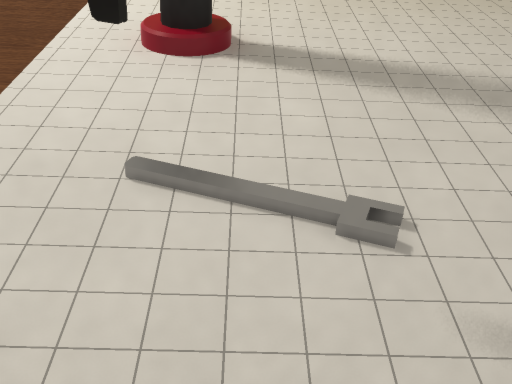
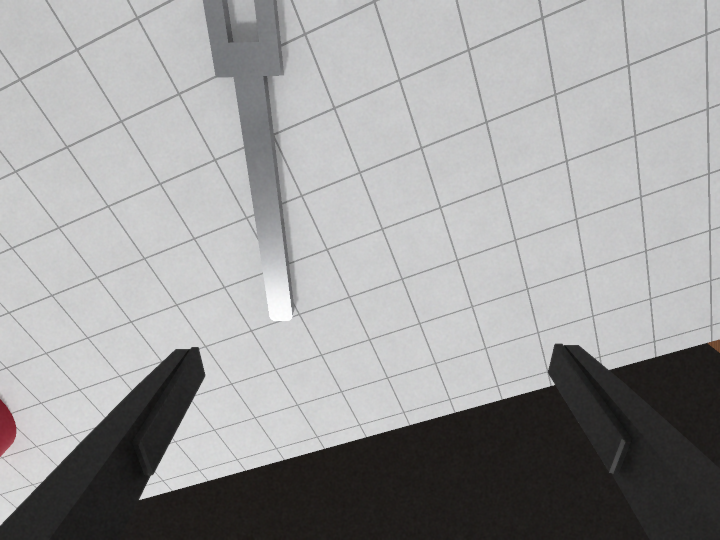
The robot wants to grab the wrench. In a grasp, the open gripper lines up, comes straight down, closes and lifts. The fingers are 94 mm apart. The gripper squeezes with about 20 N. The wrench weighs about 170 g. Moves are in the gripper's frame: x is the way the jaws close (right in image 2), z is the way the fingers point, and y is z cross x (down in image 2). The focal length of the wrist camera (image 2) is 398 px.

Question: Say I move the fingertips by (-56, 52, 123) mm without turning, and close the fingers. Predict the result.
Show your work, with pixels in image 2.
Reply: Open fingertips: (200, 300) and (354, 298)
Their height above the table: 4 mm
Way in: clear.
The fingers overlap it by 4 mm from their tips.
Width at the pads: 13 mm
Once gripped, the pads press on it head-on.
Weight: about 170 g
Center of mass: (263, 169), 78 mm horizontally from the middle of where it's gripped
The pads can hold that.
Answer: It's held firmly, and lifts cleanly.
